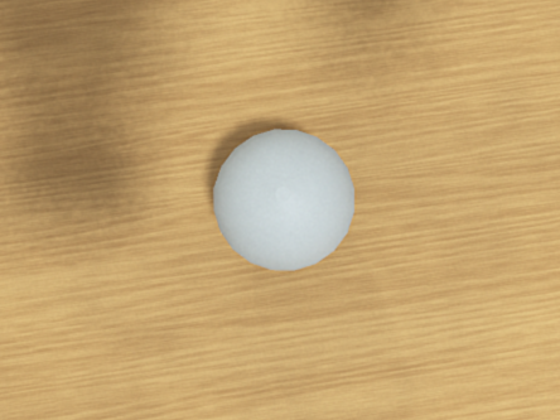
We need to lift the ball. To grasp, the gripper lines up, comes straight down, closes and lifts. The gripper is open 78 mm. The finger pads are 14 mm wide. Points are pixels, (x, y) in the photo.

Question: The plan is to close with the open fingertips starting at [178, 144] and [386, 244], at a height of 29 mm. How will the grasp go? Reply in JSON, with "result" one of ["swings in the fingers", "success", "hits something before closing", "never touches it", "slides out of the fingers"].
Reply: {"result": "success"}
